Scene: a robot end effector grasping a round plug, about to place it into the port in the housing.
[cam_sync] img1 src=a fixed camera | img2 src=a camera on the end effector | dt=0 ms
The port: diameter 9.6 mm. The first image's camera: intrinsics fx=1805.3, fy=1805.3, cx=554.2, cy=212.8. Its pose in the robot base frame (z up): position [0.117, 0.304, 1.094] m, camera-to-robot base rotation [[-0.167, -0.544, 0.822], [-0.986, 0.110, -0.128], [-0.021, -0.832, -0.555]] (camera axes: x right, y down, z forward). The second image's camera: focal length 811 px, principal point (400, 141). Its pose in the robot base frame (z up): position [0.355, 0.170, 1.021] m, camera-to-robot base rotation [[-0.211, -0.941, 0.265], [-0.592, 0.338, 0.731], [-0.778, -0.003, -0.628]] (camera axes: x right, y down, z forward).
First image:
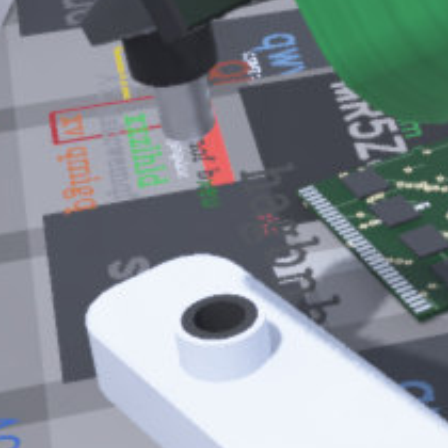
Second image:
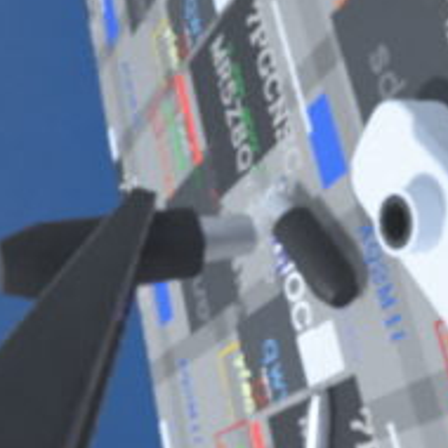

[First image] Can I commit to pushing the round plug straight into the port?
No. Tilt the round plug's rear end 4° right and 2° to the far side, pivoting on its tip. Then guide it straight in.
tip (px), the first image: (190, 132)
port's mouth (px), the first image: (219, 316)
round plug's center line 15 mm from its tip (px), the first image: (172, 57)
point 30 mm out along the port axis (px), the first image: (198, 179)
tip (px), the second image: (252, 233)
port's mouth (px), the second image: (395, 221)
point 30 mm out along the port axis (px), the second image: (290, 229)
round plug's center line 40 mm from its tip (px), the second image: (58, 259)
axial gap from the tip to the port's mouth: 40 mm
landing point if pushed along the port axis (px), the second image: (395, 222)
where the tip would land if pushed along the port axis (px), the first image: (219, 317)

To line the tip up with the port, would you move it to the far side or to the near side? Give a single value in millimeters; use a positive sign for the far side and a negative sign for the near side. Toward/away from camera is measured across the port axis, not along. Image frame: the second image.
0
